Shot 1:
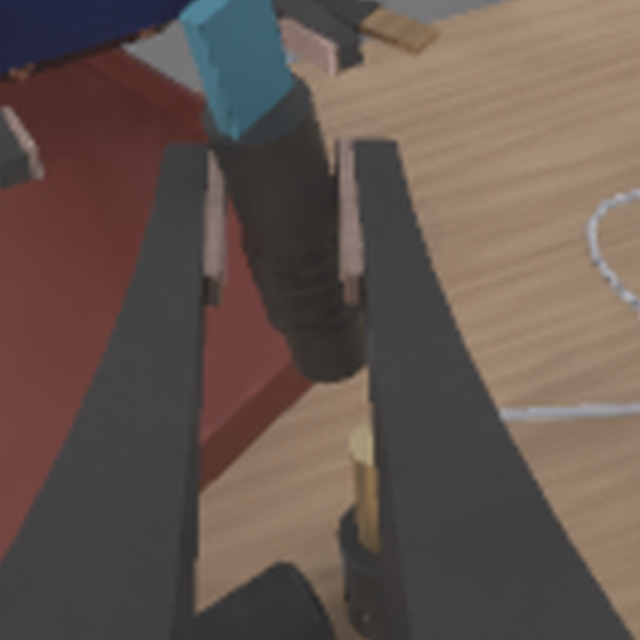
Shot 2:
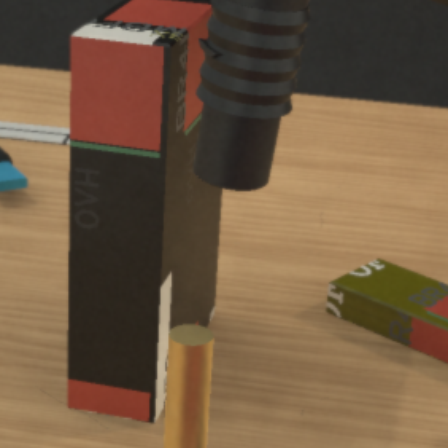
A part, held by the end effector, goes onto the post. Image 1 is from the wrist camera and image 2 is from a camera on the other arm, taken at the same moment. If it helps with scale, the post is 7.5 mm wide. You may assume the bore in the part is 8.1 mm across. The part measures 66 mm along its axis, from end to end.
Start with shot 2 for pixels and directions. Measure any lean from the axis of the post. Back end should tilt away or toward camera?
away
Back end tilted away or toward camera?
toward
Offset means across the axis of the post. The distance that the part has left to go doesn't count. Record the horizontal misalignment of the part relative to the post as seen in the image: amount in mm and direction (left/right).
4.8 mm right
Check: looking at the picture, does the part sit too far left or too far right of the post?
Too far right
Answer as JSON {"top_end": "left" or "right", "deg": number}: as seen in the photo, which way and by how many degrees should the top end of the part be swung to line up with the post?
{"top_end": "left", "deg": 6}
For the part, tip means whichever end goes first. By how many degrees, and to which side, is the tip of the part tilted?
6° to the left
